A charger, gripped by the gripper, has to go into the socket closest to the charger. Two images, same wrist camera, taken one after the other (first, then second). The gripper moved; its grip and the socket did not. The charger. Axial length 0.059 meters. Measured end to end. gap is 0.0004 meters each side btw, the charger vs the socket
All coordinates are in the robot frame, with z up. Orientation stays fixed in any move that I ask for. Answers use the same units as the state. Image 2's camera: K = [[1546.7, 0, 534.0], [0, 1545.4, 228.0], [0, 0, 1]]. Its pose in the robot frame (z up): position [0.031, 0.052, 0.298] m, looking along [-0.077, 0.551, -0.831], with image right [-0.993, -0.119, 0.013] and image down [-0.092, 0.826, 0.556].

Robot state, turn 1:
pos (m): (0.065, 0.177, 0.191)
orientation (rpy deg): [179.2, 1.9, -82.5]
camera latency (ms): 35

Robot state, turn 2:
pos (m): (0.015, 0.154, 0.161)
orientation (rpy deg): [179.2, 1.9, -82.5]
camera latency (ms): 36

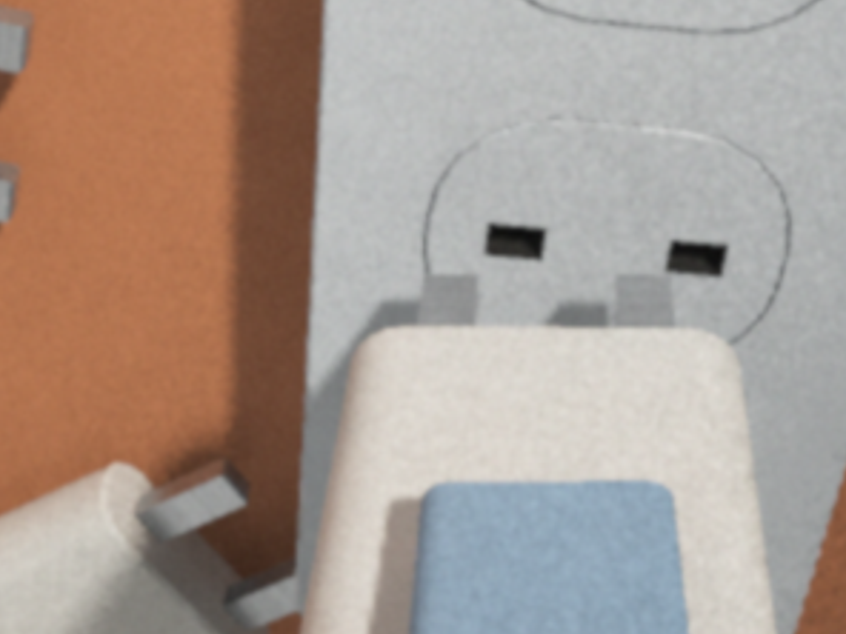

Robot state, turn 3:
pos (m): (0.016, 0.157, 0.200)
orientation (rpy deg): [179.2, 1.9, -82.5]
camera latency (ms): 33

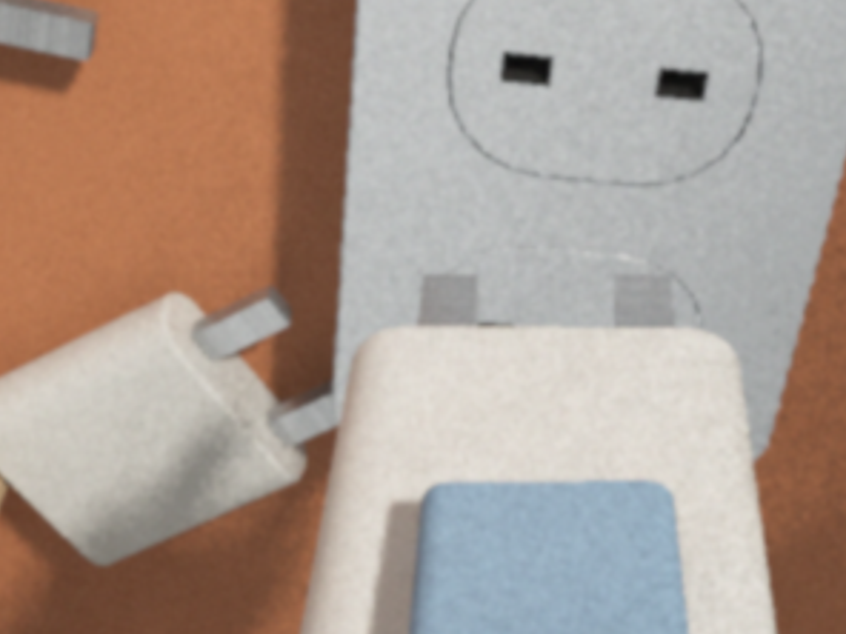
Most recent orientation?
[179.2, 1.9, -82.5]
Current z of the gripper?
0.200
